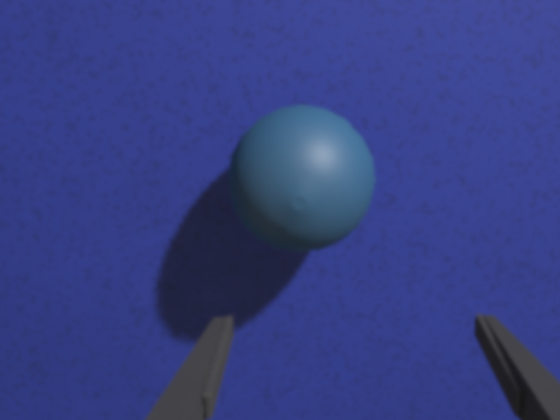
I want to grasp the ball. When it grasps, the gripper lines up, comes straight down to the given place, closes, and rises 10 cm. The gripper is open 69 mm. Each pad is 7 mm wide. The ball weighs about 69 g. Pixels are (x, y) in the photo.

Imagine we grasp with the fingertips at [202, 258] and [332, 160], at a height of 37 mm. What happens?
A finger hits the ball on the way in.
